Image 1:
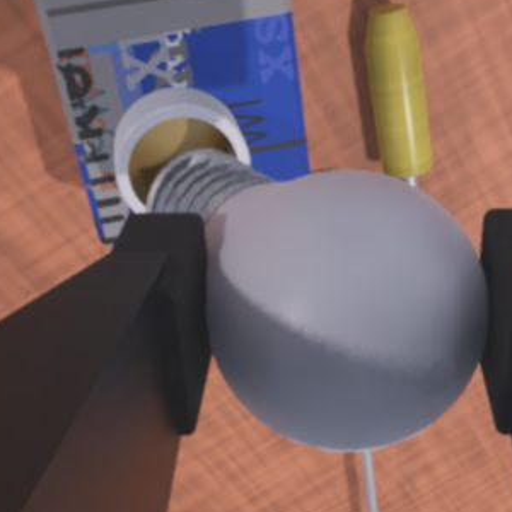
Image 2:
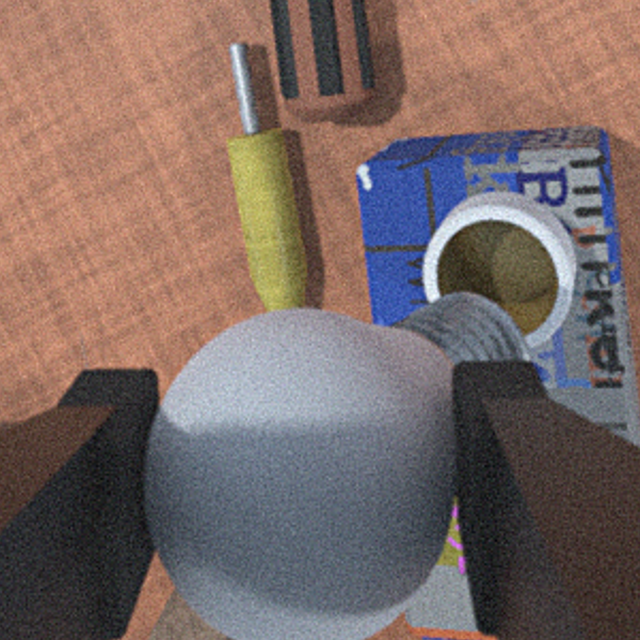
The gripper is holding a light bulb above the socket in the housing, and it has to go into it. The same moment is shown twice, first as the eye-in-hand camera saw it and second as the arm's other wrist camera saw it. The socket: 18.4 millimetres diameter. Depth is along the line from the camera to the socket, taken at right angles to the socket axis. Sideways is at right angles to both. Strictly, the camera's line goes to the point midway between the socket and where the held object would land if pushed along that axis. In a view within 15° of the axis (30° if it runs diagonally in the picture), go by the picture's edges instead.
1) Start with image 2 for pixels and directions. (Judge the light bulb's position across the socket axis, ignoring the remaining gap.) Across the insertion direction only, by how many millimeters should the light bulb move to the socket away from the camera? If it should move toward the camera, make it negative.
-3.3 mm

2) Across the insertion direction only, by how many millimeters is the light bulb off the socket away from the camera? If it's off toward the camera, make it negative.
+3.3 mm

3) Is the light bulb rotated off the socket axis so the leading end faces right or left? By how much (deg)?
right, 19°

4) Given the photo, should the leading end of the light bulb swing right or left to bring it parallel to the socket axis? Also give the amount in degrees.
left, 19°

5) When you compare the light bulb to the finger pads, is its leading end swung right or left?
right

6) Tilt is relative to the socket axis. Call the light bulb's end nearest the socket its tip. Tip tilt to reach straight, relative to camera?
8° away from the camera.

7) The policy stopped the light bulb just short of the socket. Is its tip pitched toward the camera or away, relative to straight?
Its tip is pitched toward the camera.
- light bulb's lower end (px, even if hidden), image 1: (197, 202)
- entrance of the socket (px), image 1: (184, 170)
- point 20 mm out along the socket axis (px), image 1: (197, 221)
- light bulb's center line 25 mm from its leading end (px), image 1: (291, 270)
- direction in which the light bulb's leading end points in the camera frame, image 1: [-0.55, -0.41, 0.73]
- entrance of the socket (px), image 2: (496, 280)
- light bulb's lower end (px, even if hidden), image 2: (476, 354)
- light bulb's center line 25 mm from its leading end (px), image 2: (365, 427)
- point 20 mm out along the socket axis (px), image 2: (477, 325)
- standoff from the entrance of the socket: 20.9 mm
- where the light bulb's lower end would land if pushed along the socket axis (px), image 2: (495, 302)
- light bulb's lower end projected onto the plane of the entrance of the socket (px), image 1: (183, 151)

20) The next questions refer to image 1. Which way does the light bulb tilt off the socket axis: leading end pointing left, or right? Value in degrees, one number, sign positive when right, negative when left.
-21

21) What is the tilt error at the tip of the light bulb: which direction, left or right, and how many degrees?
Left, 21°
